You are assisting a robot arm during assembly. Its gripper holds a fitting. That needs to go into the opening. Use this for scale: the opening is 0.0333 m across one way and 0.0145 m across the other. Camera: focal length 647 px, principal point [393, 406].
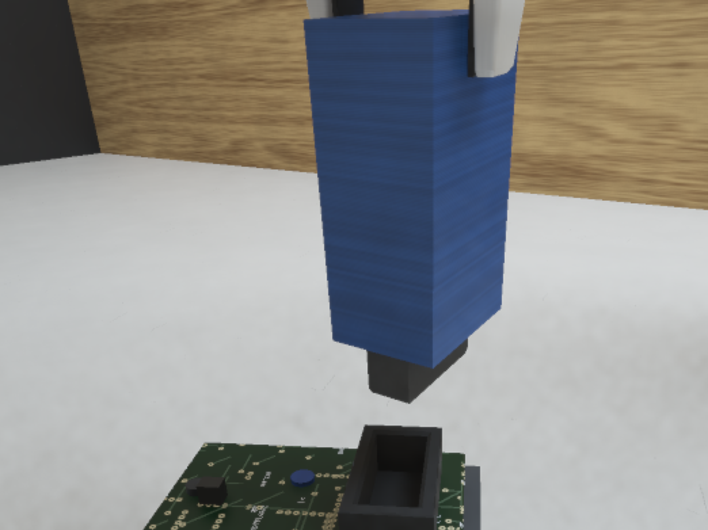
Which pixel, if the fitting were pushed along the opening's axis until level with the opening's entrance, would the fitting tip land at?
[420, 448]
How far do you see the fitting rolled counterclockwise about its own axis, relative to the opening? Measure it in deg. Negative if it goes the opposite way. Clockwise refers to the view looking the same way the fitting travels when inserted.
-26.0
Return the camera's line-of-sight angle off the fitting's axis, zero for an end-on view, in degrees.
60.1°
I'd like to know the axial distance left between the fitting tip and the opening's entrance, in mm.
22.6 mm
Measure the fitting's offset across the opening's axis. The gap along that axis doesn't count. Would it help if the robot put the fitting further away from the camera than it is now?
No
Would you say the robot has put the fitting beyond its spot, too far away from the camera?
Yes
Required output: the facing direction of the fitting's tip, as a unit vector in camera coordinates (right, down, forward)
[0.03, 0.84, 0.54]
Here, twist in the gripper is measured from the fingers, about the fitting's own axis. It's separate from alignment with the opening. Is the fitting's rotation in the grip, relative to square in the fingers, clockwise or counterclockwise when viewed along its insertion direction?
Clockwise
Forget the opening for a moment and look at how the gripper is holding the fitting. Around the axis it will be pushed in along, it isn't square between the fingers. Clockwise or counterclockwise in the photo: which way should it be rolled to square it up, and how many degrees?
counterclockwise, 2.3 degrees
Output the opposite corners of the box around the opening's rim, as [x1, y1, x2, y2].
[357, 431, 427, 505]
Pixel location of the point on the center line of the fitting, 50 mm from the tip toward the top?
[418, 165]
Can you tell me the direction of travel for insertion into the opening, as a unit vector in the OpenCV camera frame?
[0.02, 0.88, 0.47]
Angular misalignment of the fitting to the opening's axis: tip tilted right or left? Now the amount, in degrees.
right, 0.6°
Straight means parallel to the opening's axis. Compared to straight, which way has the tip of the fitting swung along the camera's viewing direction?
Away from the camera
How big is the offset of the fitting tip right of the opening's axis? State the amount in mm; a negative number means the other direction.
6.8
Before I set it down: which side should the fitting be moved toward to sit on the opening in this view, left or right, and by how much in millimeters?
Left, 6.8 millimeters
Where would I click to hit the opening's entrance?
[395, 464]
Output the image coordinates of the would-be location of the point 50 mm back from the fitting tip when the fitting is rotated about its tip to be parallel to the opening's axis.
[420, 162]
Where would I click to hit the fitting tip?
[420, 371]
